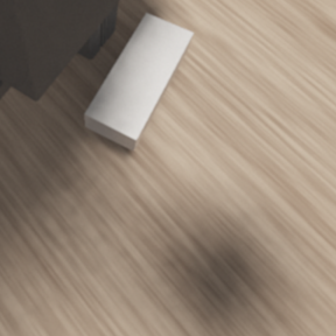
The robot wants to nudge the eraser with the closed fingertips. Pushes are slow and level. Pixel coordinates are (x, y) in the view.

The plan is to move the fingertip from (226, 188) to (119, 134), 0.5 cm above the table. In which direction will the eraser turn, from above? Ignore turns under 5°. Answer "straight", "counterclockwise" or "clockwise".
clockwise
